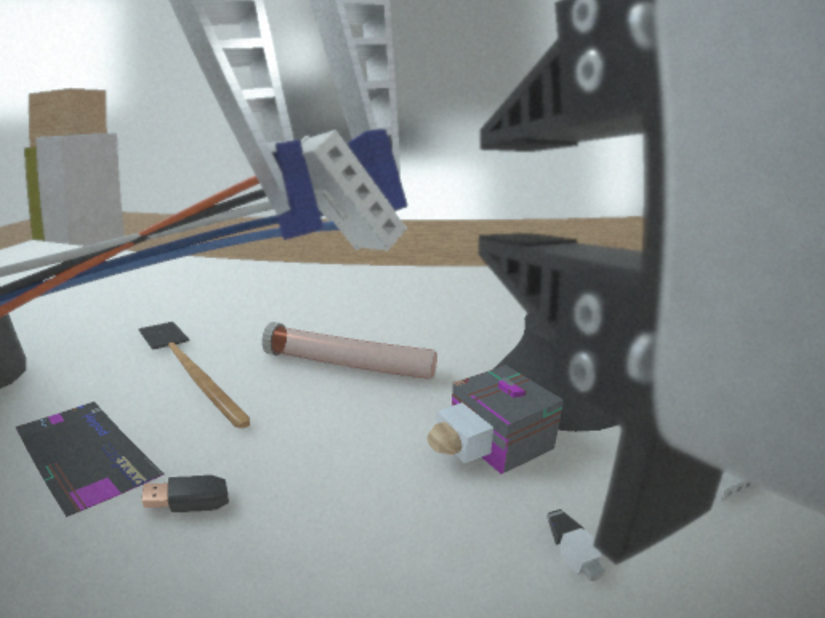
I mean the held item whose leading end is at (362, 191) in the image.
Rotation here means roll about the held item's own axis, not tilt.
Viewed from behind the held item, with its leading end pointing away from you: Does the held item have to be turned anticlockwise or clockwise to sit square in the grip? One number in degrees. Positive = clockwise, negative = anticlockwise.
-30

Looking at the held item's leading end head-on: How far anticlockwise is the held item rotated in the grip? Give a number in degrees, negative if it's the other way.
+30

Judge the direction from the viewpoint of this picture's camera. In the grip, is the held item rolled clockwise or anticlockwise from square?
Anticlockwise
